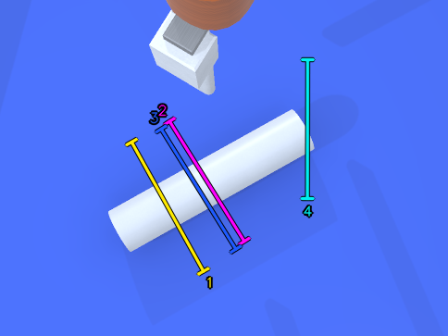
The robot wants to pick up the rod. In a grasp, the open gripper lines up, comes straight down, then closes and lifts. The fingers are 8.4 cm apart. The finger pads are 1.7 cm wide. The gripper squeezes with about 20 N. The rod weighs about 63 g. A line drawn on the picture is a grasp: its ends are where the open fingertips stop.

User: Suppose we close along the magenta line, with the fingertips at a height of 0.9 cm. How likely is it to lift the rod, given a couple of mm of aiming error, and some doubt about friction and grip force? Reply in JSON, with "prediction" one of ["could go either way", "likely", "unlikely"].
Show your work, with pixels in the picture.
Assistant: Open fingertips: (169, 121) and (244, 241)
Way in: clear.
The fingers overlap it by 1.8 cm from their tips.
Width at the pads: 2.6 cm
Once gripped, the pads press on it head-on.
Weight: about 63 g
Center of mass: (211, 180), 0.3 cm horizontally from the middle of where it's gripped
The pads can hold that.
Answer: {"prediction": "likely"}
